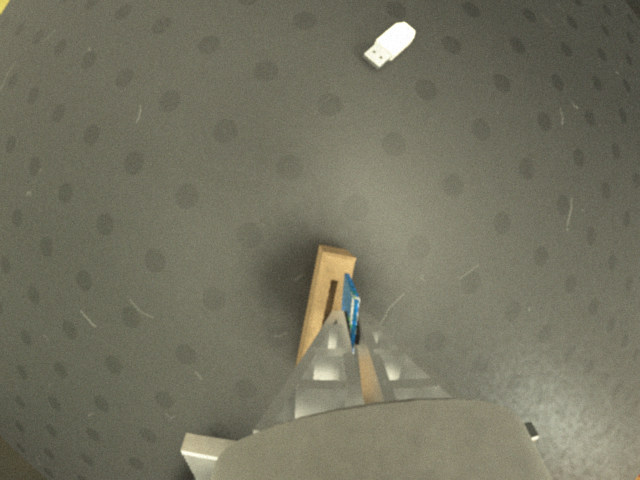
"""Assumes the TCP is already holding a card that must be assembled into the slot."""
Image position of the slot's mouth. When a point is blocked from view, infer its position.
[329, 306]

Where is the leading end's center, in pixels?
[344, 298]

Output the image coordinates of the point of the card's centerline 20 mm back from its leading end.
[349, 316]

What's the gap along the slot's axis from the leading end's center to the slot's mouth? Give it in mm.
2.5 mm

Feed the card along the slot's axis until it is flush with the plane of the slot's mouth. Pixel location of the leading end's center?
[343, 297]

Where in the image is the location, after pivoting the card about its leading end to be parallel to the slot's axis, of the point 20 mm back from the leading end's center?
[350, 311]

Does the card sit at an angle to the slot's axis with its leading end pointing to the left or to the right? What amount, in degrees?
3 deg right

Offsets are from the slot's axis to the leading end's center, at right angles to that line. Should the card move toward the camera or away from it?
away

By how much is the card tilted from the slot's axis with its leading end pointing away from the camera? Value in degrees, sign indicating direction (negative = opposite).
-5

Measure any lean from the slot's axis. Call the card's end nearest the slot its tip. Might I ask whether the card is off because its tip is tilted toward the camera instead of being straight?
Yes

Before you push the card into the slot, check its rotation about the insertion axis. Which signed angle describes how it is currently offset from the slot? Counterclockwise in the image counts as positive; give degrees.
+8°

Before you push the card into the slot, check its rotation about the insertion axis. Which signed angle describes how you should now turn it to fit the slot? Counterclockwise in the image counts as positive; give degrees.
-8°
